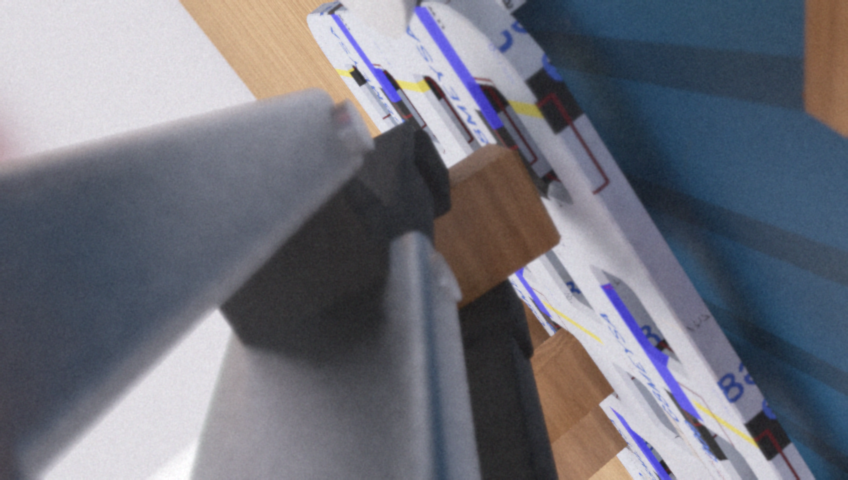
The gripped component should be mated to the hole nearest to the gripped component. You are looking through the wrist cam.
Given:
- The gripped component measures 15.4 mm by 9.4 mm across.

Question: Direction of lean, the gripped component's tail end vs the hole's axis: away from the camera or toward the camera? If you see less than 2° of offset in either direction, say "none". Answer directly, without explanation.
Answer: none
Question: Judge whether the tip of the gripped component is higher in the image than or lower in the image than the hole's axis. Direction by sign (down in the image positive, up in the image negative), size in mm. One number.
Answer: 5.9
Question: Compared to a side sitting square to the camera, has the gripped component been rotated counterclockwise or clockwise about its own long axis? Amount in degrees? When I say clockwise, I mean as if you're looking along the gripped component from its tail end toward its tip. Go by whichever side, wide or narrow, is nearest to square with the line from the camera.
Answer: 20° clockwise
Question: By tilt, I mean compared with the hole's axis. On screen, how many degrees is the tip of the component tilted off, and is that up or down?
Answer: 6°, down
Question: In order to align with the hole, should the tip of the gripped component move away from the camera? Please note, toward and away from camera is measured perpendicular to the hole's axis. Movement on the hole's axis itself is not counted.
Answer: No
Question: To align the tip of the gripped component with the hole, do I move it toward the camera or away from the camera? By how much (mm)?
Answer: 2.7 mm toward
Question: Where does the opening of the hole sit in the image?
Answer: (519, 142)
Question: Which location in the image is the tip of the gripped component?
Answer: (528, 189)
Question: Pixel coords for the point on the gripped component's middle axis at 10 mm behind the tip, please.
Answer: (469, 227)
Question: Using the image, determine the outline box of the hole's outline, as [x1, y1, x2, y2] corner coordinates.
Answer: [469, 87, 571, 200]
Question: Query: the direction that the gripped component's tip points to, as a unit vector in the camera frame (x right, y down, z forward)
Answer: [0.84, -0.53, 0.11]
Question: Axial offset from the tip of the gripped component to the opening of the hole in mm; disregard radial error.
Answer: 2.5 mm
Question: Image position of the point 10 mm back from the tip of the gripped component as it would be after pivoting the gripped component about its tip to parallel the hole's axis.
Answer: (473, 233)
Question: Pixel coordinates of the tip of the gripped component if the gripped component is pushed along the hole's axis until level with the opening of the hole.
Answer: (542, 178)
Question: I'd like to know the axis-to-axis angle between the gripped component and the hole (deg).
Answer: 6
